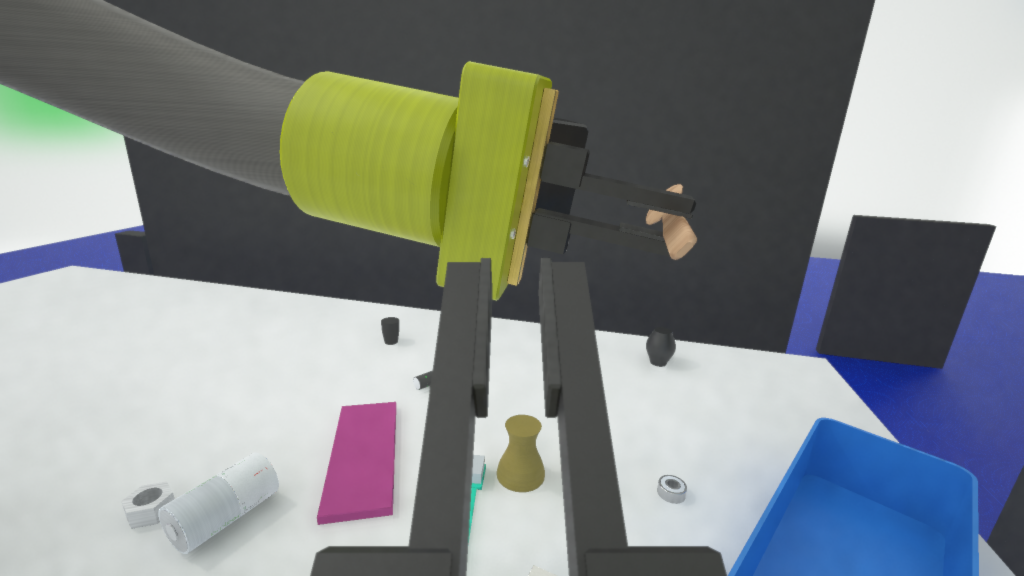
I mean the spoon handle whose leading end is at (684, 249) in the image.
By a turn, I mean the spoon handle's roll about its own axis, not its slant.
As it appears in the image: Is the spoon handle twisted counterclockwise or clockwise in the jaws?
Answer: Clockwise
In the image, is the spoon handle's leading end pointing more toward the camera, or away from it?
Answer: Toward
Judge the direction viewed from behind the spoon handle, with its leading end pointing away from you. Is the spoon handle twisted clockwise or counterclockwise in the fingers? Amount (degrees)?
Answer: Counterclockwise, 27°
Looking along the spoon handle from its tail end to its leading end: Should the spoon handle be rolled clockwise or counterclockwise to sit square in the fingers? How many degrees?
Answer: Clockwise, 27°
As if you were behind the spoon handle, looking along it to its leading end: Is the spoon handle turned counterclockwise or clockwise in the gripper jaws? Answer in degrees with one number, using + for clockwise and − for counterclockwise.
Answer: -27
